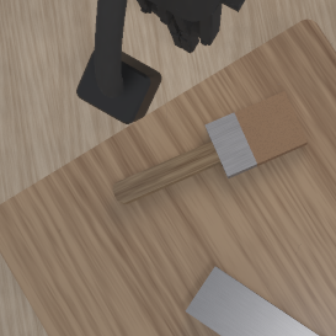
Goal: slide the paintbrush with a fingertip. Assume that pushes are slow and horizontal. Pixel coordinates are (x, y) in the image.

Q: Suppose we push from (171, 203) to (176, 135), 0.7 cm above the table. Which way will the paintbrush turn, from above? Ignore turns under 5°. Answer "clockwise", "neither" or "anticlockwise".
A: clockwise
